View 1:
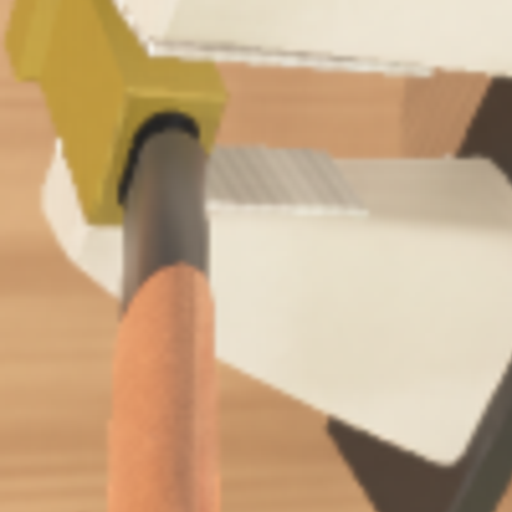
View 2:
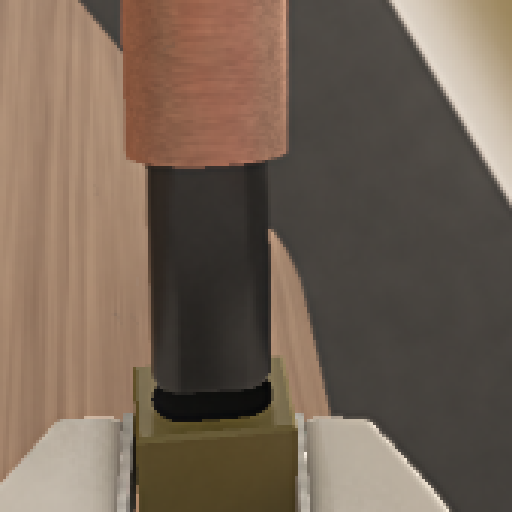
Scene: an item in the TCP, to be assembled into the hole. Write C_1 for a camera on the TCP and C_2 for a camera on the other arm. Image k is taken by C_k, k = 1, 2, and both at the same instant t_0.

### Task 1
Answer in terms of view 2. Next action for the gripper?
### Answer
Tilt the item's rear end 15° to the near side, pivoting on its tip. Then slide it straight in.
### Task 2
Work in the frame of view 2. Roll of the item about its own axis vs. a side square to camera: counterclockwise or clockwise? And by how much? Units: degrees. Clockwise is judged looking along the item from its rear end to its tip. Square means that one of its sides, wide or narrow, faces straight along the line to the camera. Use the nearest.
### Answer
4° counterclockwise
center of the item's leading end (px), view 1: [165, 182]
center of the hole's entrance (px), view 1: [158, 164]
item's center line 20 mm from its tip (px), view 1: [163, 336]
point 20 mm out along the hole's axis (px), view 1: [220, 327]
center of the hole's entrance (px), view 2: [212, 394]
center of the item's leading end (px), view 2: [211, 375]
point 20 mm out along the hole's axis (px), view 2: [208, 209]
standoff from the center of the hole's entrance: 2.3 mm
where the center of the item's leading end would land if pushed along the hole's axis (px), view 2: [211, 395]
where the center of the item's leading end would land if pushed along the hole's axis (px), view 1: [158, 165]
